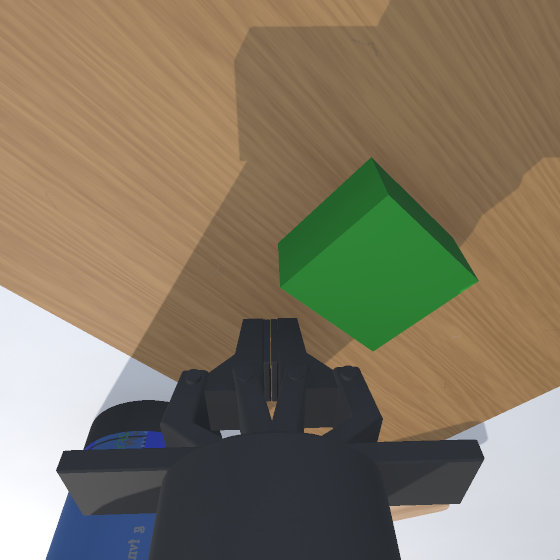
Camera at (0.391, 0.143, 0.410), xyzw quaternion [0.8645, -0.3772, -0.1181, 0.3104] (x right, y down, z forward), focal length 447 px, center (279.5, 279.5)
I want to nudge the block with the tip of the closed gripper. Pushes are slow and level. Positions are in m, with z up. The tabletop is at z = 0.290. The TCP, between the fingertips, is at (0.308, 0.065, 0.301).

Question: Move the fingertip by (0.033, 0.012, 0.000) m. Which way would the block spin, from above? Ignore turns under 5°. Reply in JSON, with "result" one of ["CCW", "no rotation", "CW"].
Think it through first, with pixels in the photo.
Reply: The push goes from (270, 338) to (315, 264).
In the photo, it goes mostly up.
The center of mass is at (372, 260).
The push's line passes left of the center of mass.
Pushing up, left of the center of mass, turns it clockwise.
Answer: {"result": "CW"}

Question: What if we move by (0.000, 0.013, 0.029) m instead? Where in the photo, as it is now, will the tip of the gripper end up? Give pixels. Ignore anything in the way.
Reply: (237, 390)

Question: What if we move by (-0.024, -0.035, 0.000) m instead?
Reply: (294, 408)

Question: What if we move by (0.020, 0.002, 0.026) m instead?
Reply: (312, 365)
